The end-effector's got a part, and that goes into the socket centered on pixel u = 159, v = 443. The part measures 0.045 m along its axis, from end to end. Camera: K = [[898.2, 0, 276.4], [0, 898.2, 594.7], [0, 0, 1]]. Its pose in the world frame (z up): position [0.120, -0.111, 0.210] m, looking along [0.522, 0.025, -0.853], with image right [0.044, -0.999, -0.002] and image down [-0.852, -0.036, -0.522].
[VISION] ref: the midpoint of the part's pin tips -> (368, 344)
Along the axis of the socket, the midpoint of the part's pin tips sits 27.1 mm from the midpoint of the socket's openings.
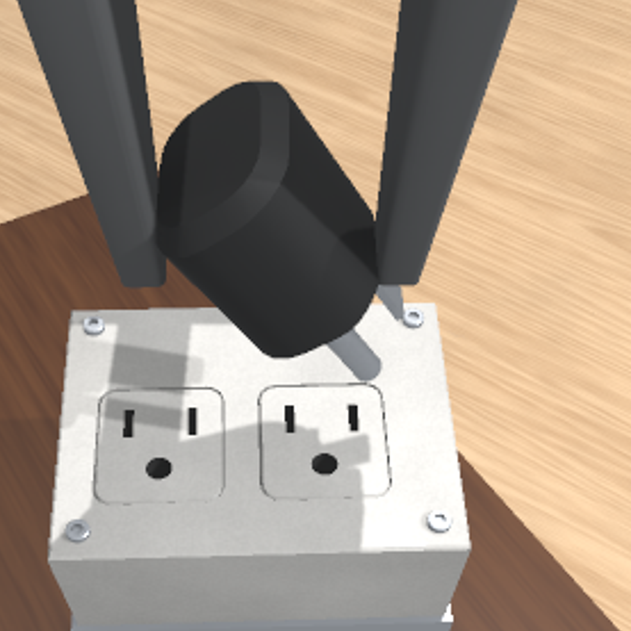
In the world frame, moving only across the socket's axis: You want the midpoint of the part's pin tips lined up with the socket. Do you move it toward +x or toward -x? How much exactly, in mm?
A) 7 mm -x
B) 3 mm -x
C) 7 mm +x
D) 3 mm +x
B
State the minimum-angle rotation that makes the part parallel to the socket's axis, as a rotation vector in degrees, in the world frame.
[34, 2, 3]
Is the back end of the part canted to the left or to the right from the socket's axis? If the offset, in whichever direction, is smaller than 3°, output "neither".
left
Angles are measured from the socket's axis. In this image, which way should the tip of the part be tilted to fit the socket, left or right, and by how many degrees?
Left, 34 degrees
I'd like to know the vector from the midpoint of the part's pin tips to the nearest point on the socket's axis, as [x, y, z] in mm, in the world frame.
[-2.7, 38.7, 0.0]
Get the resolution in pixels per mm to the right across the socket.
5.1
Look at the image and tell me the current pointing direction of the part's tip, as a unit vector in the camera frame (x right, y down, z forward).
[0.56, 0.36, 0.75]
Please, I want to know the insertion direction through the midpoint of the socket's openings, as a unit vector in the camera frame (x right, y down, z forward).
[0.00, 0.44, 0.90]
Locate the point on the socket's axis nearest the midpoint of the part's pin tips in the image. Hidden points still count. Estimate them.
(141, 348)
